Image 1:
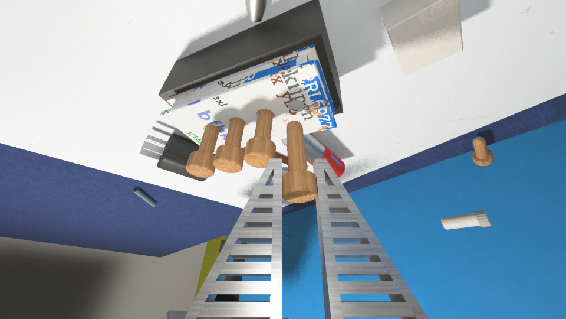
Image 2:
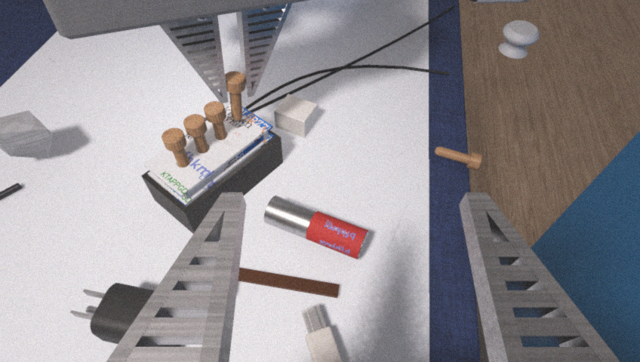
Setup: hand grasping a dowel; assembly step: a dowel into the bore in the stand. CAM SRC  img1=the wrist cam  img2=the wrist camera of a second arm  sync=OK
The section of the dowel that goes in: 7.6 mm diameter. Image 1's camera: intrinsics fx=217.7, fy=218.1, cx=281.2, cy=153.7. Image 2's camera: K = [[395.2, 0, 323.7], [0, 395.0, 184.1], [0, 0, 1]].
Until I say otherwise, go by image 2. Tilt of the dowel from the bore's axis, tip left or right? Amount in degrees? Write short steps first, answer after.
Tip at (237, 119)
30 mm back along its center line: (234, 84)
If it were straight, that would be at (230, 85)
The difference has a component of 4.4 px right
At about 1.57 px/mm, that's 4.4 / 1.57 = 2.8 mm
Its tail end leans asin(2.8 / 30) = 5° that way, so its tip points left
Final answer: 5° left

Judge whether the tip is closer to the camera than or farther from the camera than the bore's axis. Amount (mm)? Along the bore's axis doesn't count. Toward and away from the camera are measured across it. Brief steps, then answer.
Image 2: tip at (237, 119), bore at (238, 122)
Image 1: tip at (294, 122), bore at (296, 107)
Let g be the gap along the axis, d the offset away from image 2's camera, and s the offset to the right in image 2
s ≈ -0.3 mm
In image 2 it looks 2.5 mm out along the axis: 0.73 g + 0.69 d = 2.5
In image 1 it looks 6.8 mm out along the axis: 0.71 g - 0.68 d + 0.16 s = 6.8
Solving: g = 6.5 mm, d = -3.3 mm
Final answer: 3.3 mm closer

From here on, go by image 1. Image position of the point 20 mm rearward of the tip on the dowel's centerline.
(296, 160)

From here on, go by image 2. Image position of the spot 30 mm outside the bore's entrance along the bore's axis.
(231, 90)

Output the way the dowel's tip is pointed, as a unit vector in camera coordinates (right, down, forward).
[-0.11, 0.62, 0.77]

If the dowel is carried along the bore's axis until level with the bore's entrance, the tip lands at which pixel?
(238, 126)

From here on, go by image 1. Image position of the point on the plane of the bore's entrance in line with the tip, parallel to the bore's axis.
(294, 112)
